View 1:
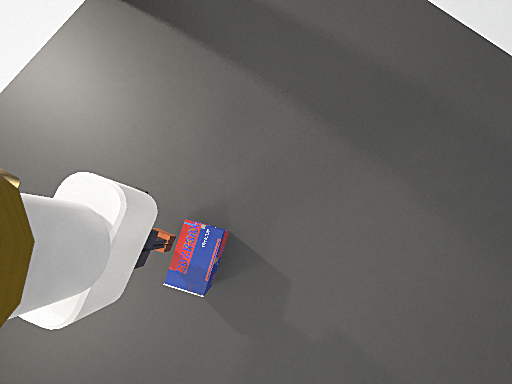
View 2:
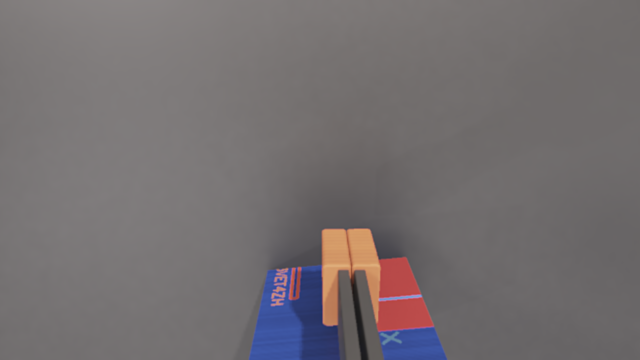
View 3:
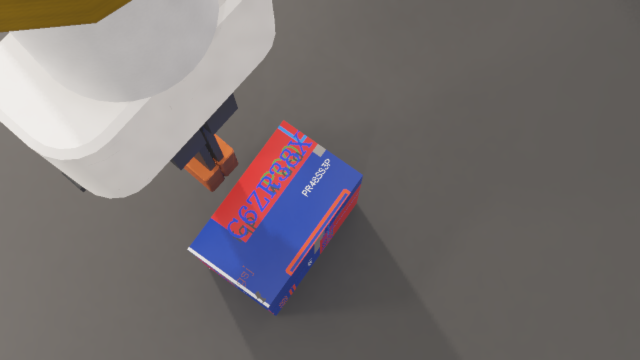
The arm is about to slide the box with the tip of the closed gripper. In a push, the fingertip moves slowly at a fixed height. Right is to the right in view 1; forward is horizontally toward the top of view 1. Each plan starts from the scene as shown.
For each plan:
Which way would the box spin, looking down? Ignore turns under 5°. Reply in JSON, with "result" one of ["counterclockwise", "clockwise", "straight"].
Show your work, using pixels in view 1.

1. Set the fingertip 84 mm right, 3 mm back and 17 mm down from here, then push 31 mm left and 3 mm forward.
Center of mass: (199, 254)
Path: (241, 241) to (214, 239)
Looking along the push, its line passes 17 mm right of the center of mass.
Pushing on the right turns it counterclockwise.
Answer: {"result": "counterclockwise"}

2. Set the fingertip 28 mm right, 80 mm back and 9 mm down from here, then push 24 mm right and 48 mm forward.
Center of mass: (199, 254)
Path: (189, 313) to (211, 268)
Looking along the push, its line passes 18 mm right of the center of mass.
Pushing on the right turns it counterclockwise.
Answer: {"result": "counterclockwise"}
